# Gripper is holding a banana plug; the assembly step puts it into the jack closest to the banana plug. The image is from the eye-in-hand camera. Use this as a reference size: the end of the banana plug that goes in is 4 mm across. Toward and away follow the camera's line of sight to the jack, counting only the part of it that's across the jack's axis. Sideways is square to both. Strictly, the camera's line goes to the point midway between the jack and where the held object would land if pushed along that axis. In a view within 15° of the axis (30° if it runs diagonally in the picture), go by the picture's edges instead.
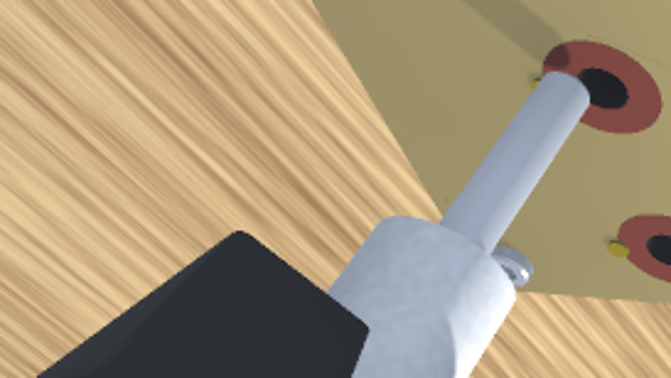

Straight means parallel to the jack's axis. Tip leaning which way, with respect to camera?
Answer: Toward the camera.

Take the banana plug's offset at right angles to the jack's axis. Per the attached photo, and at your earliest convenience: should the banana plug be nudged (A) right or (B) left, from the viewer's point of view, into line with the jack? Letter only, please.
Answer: A

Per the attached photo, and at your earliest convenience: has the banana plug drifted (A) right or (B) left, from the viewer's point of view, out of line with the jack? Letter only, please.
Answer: B

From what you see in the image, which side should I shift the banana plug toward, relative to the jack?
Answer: The right

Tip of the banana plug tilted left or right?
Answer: Right

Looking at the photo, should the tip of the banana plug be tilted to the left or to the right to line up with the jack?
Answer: To the left.
